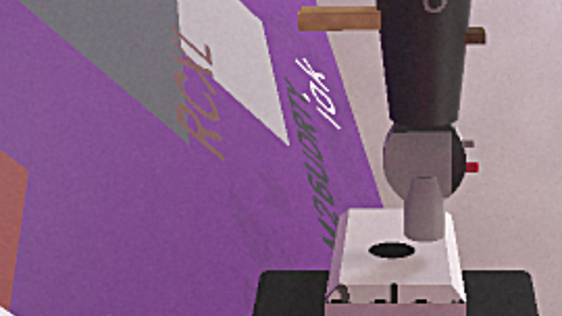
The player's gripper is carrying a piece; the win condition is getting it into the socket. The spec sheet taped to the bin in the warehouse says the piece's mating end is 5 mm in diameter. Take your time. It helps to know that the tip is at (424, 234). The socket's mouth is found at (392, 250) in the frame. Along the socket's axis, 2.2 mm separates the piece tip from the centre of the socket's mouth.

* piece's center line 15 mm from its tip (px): (424, 111)
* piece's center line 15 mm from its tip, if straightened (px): (424, 110)
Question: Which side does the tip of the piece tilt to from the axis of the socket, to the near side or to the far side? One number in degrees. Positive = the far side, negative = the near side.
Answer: 2
